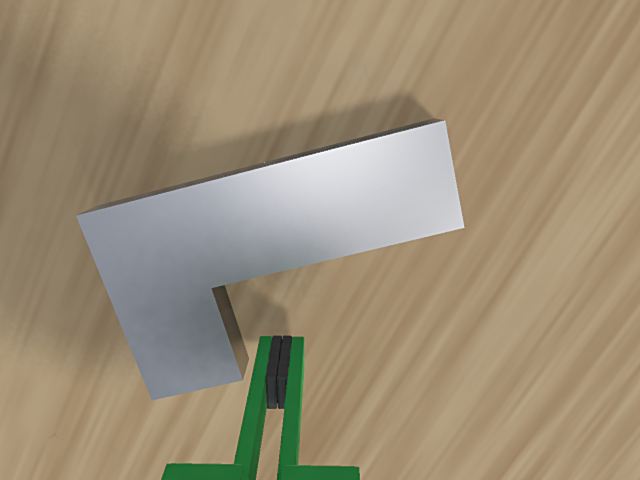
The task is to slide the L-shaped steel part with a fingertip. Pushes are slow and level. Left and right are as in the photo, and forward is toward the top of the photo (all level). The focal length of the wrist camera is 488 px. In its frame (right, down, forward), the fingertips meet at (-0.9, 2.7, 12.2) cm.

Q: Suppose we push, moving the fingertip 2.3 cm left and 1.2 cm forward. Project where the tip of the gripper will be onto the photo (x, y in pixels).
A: (185, 305)

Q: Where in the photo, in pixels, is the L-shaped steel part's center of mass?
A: (251, 245)

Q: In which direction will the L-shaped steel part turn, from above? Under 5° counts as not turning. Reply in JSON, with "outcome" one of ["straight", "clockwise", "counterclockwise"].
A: {"outcome": "clockwise"}

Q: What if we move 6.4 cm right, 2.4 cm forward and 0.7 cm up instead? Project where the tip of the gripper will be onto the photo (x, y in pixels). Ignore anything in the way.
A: (564, 269)

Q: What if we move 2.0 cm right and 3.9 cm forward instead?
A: (368, 195)

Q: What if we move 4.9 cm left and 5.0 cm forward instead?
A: (56, 147)

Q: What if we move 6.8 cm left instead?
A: (14, 348)
